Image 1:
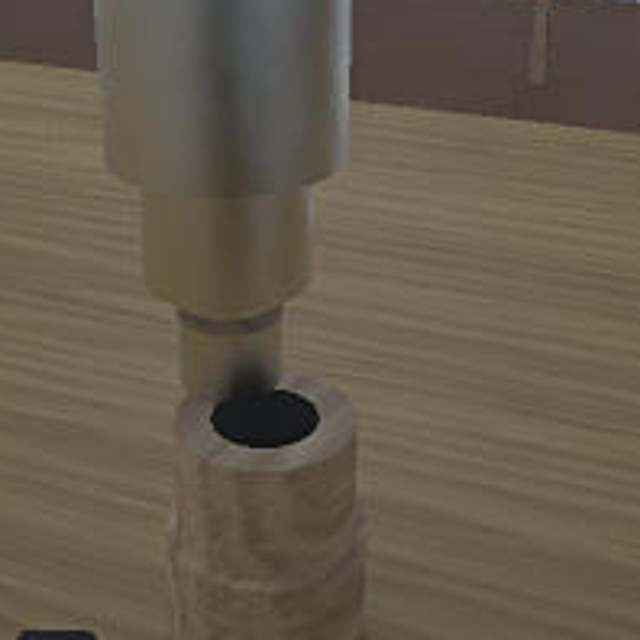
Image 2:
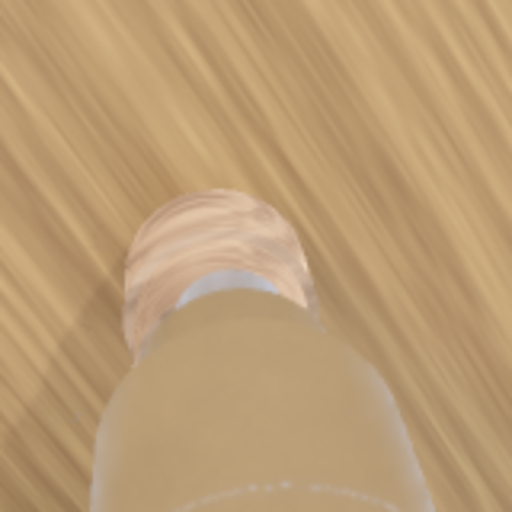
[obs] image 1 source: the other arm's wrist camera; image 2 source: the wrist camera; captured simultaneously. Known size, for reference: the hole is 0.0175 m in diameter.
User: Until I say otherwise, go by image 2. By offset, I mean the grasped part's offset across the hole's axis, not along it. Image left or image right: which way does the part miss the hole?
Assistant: Image right
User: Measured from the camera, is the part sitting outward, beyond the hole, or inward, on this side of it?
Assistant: Inward
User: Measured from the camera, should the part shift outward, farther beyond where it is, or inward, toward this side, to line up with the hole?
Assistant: Outward
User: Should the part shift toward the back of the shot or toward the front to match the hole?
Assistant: Toward the back
